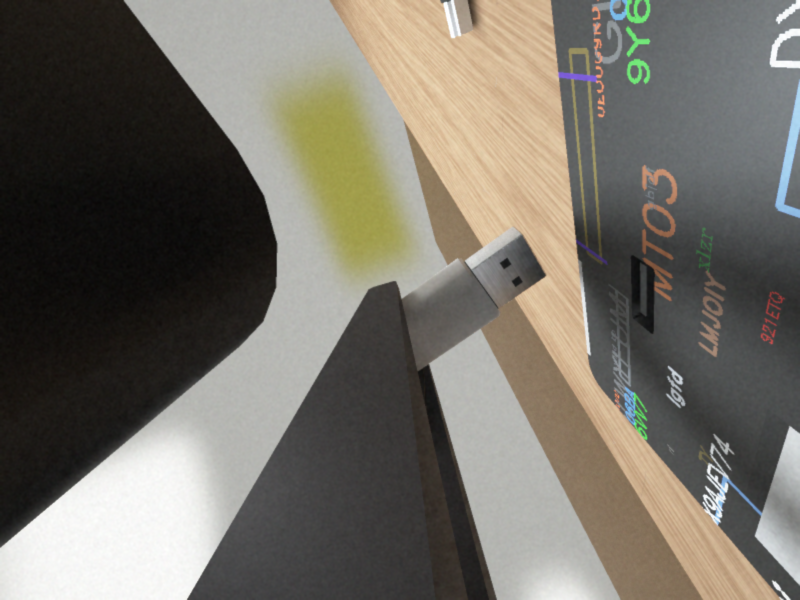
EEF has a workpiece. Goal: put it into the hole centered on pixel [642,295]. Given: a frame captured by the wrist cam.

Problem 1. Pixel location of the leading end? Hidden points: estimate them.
[530, 250]
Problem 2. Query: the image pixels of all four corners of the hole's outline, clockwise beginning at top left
[630, 253], [654, 269], [653, 335], [631, 317]
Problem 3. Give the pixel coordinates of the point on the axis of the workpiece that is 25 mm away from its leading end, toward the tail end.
[430, 321]
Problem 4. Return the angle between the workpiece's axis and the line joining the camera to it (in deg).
82 degrees
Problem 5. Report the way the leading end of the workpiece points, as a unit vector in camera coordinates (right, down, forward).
[0.80, -0.58, -0.17]
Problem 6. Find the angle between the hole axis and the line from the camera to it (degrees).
63 degrees
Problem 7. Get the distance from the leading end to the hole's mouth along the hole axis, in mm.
6.5 mm
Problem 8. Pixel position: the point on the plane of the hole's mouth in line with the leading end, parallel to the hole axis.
[561, 238]
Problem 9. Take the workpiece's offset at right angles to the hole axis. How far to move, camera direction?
19.5 mm toward the camera.
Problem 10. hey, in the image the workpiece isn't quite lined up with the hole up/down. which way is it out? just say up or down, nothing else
up
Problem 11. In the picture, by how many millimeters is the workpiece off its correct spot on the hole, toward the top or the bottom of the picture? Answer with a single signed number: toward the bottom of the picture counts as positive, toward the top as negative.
-14.1 mm
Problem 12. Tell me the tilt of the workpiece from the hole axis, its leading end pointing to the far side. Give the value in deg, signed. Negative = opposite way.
-10
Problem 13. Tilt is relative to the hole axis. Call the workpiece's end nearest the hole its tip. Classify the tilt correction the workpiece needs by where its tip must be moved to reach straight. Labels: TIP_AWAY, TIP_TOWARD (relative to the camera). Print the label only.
TIP_AWAY
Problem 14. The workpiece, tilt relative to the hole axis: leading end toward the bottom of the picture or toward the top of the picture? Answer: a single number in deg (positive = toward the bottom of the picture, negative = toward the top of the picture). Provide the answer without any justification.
-13
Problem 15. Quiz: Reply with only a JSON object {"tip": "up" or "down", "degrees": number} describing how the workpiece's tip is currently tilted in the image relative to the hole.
{"tip": "up", "degrees": 13}
